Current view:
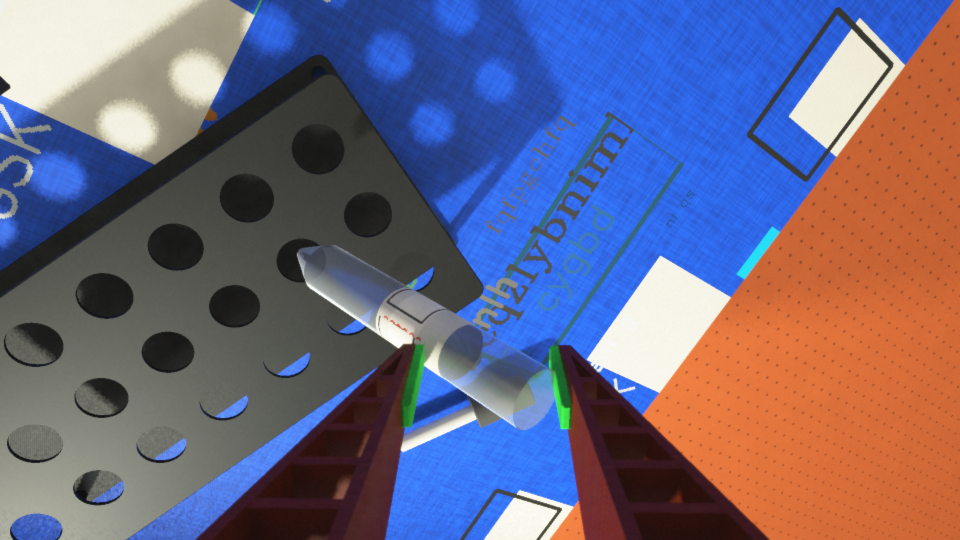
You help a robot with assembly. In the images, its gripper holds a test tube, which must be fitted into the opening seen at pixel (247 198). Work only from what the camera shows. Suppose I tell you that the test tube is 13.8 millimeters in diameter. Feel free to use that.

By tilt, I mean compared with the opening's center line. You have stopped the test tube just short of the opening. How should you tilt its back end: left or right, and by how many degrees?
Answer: Left, 28°
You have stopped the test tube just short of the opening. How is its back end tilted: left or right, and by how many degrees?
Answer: Right, 28°
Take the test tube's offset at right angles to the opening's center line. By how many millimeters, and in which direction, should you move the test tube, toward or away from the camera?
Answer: 10 mm toward the camera
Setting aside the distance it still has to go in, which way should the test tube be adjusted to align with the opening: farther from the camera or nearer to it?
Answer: Nearer
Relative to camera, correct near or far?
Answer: Near
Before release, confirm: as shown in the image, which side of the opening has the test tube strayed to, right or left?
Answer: Right
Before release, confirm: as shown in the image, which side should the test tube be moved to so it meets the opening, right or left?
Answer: Left
